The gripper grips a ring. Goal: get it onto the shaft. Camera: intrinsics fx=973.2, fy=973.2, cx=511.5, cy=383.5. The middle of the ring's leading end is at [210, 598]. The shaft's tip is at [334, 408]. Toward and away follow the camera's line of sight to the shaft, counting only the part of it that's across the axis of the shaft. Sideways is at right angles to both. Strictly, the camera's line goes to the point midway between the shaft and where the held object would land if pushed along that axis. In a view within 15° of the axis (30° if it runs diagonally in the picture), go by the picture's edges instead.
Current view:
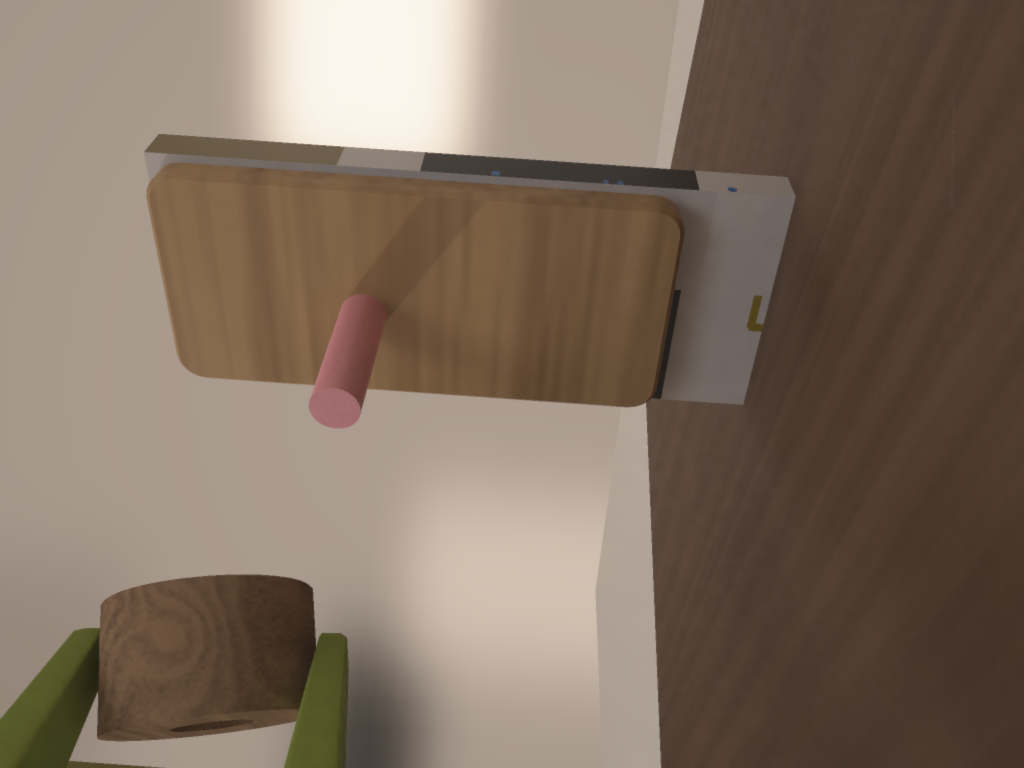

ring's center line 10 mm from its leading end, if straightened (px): [188, 656]
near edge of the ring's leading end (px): [233, 573]
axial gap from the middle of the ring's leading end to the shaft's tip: 50.9 mm
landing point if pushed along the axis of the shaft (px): [291, 380]

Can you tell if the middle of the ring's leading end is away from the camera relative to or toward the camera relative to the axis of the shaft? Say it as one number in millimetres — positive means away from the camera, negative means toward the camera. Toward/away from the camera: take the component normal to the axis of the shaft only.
-3.3

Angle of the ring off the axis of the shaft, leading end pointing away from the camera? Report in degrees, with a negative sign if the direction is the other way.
-25

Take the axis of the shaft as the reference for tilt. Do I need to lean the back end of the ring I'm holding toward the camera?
Yes.
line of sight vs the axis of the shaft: 41°
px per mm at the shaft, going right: 5.4
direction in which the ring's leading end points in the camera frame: [-0.13, -0.92, 0.38]
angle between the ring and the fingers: 40°

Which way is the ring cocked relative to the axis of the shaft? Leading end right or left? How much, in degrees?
20° left

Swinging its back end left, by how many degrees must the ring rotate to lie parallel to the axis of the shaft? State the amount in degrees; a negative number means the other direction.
20

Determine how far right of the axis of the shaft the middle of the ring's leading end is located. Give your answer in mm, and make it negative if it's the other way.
-9.0

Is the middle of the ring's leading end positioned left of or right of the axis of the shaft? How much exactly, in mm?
9.0 mm left
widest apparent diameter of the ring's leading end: 212 px
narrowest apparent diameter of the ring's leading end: 42 px
